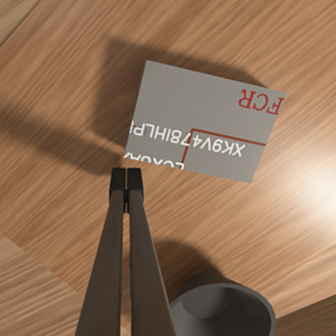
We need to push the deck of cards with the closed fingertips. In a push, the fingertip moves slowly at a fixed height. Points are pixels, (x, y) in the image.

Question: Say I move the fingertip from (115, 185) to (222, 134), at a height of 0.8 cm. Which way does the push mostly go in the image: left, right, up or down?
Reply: right

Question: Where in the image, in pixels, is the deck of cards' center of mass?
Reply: (198, 122)

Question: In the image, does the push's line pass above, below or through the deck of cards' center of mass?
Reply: Below it

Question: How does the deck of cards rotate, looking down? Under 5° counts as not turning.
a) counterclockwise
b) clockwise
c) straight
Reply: a
